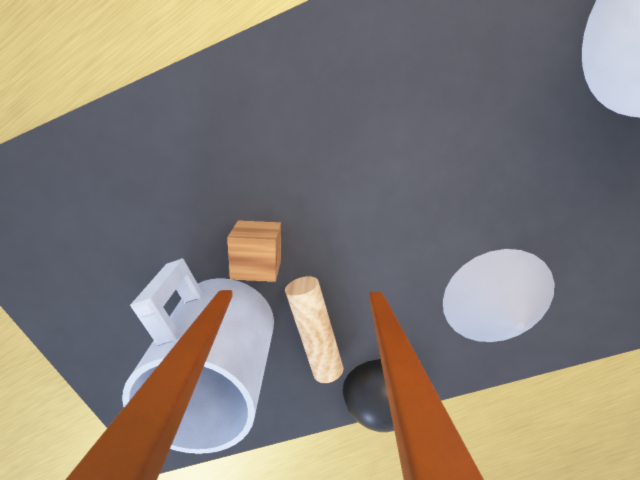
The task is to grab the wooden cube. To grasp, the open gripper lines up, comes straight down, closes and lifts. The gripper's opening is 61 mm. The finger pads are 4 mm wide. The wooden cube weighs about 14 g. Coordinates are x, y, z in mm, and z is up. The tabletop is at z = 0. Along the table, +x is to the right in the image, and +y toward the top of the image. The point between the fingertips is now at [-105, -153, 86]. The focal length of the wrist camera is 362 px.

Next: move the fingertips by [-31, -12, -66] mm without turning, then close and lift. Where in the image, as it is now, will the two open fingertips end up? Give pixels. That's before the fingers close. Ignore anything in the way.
[209, 253] and [306, 254]

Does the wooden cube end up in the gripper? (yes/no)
yes
